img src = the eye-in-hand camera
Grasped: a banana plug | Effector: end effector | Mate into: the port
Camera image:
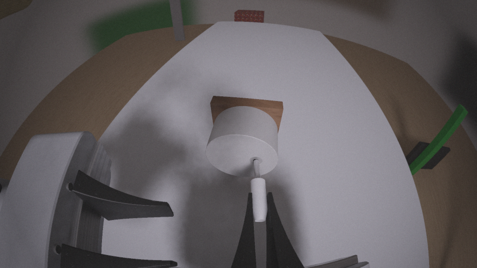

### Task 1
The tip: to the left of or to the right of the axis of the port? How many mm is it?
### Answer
0.2 mm right

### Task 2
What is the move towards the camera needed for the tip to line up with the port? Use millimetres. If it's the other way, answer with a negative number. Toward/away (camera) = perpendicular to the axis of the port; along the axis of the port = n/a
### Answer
-4.2

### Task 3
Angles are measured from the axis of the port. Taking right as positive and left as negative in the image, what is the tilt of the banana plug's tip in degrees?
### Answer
-8°

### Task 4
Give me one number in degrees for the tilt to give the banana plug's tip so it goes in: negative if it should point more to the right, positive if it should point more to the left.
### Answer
-8°

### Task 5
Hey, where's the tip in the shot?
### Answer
(256, 160)

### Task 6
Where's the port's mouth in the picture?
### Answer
(256, 160)

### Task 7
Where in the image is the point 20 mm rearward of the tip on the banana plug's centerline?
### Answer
(257, 183)

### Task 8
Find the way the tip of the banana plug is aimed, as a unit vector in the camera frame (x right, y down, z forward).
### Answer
[0.00, -0.73, 0.68]

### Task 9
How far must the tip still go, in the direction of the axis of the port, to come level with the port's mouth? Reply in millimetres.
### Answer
2.7 mm

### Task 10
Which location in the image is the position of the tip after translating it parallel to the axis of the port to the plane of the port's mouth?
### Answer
(256, 157)

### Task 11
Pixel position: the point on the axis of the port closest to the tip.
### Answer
(255, 163)
